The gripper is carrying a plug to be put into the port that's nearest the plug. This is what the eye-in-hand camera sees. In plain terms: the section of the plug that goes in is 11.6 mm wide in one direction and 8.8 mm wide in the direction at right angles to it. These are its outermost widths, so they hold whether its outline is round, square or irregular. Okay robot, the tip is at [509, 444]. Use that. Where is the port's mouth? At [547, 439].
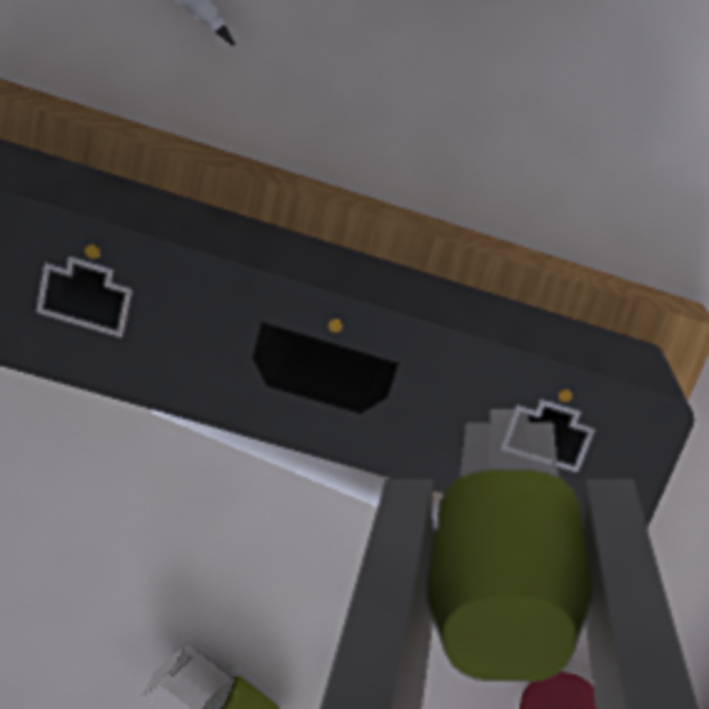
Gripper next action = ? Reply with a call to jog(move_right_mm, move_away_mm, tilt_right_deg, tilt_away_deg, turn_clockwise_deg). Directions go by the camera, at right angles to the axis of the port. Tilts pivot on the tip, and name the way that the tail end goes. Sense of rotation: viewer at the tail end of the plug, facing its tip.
jog(5.8, 9.8, 0, 0, 18)
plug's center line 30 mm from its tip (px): [509, 616]
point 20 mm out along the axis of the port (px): [555, 518]
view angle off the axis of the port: 31 degrees
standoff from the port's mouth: 17.0 mm
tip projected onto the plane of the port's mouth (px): [509, 386]
